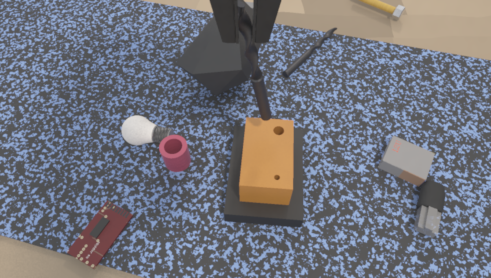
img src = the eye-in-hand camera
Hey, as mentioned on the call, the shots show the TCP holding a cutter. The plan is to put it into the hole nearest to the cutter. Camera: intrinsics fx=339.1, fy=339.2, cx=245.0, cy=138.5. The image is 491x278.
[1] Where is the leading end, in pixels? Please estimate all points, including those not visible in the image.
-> [266, 116]

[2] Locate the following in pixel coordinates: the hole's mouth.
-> [278, 130]

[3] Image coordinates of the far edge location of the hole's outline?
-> [279, 126]

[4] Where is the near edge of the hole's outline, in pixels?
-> [278, 135]

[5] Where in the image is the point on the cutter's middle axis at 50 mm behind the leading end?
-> [250, 51]

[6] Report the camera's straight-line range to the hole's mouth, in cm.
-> 21.1 cm

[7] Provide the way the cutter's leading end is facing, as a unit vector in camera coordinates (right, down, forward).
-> [0.19, 0.53, 0.82]

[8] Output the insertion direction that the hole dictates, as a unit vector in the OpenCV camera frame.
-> [0.00, 0.55, 0.84]

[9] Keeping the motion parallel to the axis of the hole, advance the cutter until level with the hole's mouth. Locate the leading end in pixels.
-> [264, 133]

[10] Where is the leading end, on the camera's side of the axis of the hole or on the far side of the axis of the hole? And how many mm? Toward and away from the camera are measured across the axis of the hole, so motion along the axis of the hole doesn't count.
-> camera's side, 3.5 mm

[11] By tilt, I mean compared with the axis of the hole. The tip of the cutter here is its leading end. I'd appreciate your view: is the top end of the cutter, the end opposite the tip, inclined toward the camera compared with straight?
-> Yes

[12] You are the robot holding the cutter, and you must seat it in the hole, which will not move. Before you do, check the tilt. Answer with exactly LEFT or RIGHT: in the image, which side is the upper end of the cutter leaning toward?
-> LEFT

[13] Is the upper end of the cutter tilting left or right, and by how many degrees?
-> Left, 11 degrees

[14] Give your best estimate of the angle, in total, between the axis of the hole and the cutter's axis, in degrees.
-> 11 deg
